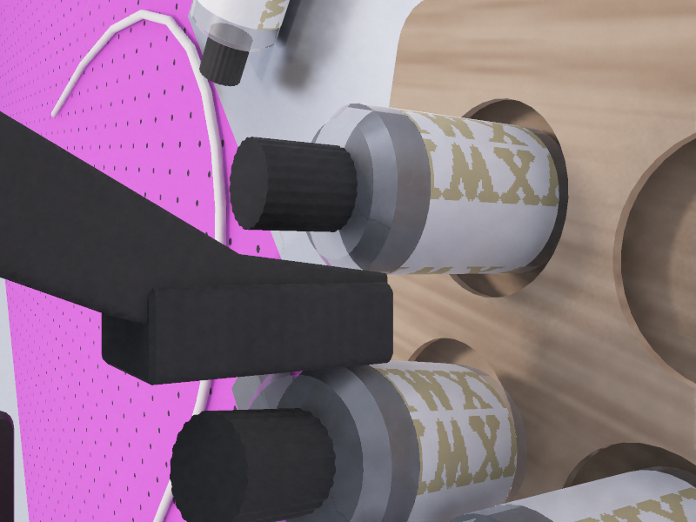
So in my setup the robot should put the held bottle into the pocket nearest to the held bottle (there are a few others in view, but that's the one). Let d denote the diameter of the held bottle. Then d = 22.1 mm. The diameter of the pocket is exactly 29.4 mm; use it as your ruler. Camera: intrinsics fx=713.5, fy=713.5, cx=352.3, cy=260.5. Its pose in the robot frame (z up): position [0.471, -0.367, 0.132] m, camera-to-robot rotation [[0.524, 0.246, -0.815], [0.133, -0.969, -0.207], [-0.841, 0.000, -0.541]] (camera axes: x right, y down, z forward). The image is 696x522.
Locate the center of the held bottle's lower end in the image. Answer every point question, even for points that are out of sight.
(461, 442)
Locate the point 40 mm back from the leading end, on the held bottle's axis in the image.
(258, 465)
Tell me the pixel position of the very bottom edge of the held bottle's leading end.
(473, 508)
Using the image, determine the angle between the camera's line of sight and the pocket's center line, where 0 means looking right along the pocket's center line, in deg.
50.8°
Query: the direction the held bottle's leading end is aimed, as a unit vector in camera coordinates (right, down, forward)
[0.62, 0.14, 0.77]
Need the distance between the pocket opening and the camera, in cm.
11.8 cm
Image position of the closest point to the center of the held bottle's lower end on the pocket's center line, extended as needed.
(418, 435)
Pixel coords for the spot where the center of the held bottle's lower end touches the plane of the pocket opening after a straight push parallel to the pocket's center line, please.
(494, 436)
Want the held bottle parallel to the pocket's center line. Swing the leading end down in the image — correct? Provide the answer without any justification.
no
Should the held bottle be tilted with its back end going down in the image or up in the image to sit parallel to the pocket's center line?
down
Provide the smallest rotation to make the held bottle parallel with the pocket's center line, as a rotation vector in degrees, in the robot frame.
[12, -16, 0]
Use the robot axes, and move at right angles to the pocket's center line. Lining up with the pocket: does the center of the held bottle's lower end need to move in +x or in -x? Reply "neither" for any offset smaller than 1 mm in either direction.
-x
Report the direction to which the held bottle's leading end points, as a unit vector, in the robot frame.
[-0.27, -0.21, -0.94]
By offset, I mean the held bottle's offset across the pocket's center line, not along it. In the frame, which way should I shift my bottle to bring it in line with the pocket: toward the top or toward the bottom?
top
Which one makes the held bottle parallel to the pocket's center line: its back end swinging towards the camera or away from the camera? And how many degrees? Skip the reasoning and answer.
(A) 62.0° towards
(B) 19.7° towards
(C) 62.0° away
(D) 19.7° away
D
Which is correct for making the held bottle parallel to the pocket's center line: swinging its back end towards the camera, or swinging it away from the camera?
away
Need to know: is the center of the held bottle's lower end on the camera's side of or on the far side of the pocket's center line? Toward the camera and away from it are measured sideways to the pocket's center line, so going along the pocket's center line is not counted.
camera's side
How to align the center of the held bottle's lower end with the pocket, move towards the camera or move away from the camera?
away
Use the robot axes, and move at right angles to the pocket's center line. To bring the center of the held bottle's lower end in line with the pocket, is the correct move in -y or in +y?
-y
